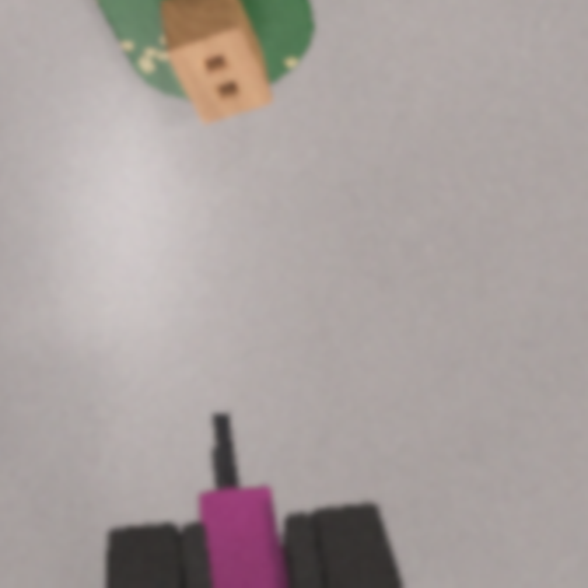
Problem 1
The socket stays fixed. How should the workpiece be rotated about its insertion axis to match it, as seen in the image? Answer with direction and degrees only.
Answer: counterclockwise 20 degrees
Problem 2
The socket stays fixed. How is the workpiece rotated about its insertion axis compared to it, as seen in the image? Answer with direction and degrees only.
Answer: clockwise 20 degrees
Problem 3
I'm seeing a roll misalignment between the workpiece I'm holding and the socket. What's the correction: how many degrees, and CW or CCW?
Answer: 20° CCW
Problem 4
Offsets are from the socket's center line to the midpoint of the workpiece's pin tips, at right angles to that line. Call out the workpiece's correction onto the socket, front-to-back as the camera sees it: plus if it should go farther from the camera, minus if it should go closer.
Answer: +2 mm
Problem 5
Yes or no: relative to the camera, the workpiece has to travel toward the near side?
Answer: No
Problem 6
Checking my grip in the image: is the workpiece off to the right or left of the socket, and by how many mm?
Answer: Left, 6 mm
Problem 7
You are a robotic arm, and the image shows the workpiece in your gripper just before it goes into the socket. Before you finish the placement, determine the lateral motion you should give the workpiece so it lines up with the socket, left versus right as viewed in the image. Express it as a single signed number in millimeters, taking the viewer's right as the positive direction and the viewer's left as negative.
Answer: +6 mm
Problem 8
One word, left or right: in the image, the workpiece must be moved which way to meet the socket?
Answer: right
